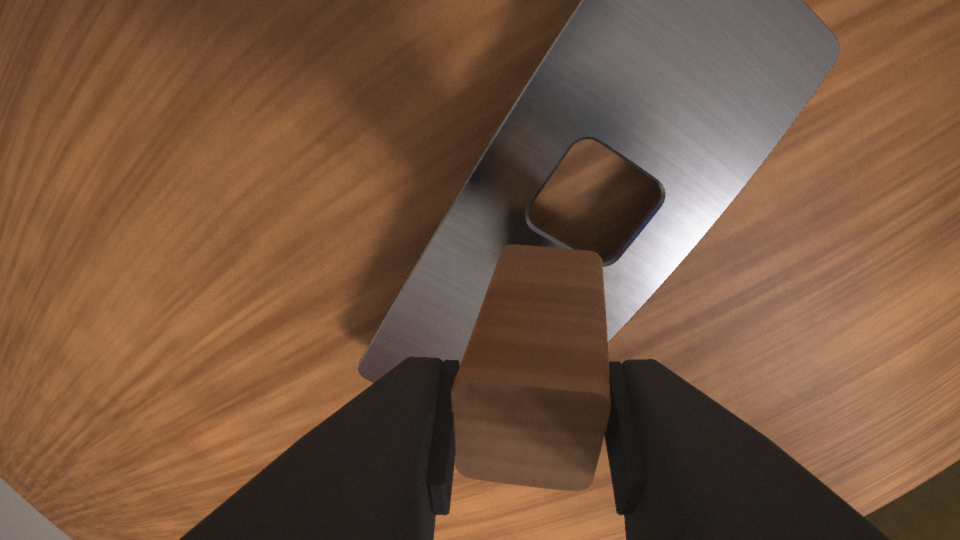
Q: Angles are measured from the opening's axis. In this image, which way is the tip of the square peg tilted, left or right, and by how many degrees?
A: Right, 5 degrees
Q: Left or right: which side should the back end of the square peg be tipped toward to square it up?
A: Right
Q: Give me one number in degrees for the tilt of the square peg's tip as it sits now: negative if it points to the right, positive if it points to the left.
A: -5°
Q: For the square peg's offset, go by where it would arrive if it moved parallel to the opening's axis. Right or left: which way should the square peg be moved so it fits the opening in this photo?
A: right
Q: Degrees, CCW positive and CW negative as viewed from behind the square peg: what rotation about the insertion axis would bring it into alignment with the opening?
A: -31°
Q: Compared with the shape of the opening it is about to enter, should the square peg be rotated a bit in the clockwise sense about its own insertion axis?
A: Yes
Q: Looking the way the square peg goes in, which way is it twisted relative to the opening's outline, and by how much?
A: Counterclockwise, 31°
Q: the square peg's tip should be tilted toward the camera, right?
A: yes
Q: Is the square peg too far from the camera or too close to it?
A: Too far from the camera, by 12.7 mm.
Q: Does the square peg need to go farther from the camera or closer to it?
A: Closer to the camera, by 12.7 mm.
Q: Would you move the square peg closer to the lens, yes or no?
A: Yes
